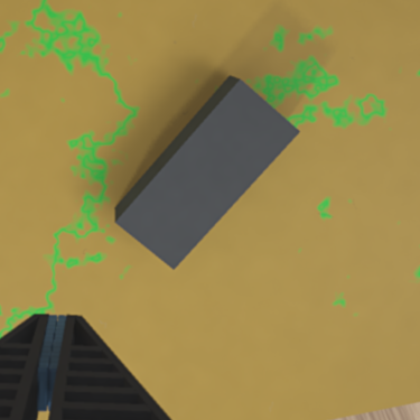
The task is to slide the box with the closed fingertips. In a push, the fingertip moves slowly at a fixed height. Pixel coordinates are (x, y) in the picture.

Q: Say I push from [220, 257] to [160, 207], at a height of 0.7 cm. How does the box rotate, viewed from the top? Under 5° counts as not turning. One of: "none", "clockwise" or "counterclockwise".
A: clockwise
